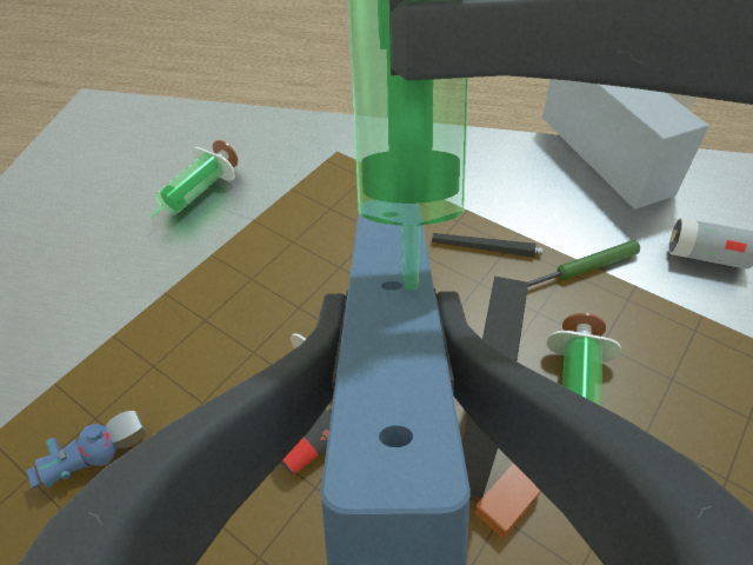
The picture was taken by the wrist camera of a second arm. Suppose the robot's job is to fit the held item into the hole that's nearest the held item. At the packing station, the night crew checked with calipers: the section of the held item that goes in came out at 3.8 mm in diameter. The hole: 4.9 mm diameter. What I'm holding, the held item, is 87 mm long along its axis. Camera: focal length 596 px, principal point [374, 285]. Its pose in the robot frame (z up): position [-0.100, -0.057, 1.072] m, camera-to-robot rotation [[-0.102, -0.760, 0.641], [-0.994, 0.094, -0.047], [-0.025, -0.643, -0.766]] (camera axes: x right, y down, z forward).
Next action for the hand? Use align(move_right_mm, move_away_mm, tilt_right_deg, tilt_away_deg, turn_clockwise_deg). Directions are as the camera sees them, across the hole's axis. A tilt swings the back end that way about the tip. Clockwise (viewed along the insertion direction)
align(-4.2, 2.8, 0, 0, 0)

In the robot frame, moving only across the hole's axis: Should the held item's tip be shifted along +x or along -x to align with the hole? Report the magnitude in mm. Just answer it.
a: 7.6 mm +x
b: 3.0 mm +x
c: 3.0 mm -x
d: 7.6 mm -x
b

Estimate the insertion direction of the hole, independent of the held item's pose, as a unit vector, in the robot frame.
[-0.43, 0.04, -0.90]

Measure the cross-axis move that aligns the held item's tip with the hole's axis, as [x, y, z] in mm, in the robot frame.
[3.0, 3.8, -1.3]

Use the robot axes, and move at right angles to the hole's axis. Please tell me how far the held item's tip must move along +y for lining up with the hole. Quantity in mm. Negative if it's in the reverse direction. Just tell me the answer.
3.8

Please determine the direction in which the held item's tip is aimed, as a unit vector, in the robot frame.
[-0.43, 0.04, -0.90]
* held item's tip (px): [411, 287]
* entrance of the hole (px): [392, 285]
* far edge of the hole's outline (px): [392, 281]
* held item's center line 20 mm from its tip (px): [410, 196]
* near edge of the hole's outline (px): [392, 290]
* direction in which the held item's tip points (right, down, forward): [0.03, 0.91, 0.41]
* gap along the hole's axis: 0.8 mm
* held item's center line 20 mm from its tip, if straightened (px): [410, 196]
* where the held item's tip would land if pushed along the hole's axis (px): [411, 290]
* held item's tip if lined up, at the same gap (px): [392, 282]
